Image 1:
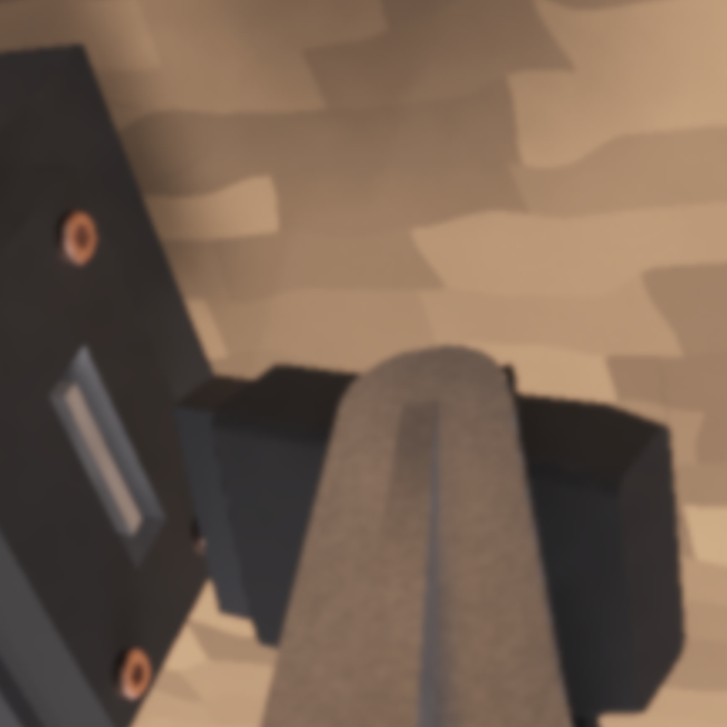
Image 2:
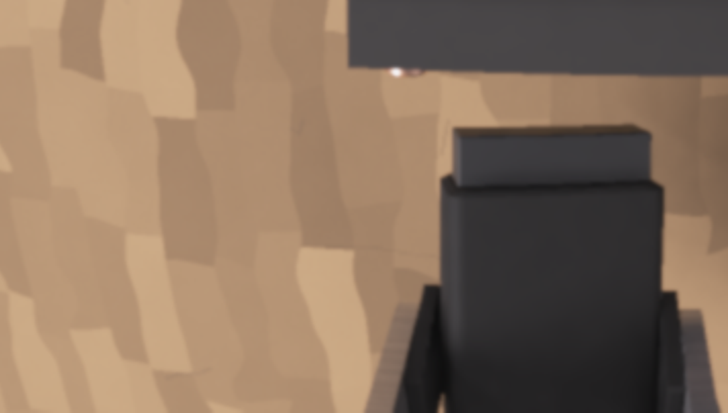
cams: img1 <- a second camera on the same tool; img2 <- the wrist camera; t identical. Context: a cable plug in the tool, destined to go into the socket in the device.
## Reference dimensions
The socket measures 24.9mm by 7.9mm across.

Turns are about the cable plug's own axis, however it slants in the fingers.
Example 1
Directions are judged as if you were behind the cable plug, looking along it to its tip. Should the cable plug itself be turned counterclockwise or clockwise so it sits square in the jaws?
counterclockwise

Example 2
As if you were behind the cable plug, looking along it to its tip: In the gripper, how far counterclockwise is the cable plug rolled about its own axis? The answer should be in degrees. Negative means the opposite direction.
-14.7

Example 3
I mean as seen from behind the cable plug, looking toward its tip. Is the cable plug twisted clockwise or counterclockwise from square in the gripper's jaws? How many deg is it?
clockwise, 14.7 degrees

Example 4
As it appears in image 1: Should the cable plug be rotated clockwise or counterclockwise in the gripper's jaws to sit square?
counterclockwise

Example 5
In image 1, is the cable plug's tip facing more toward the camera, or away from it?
away
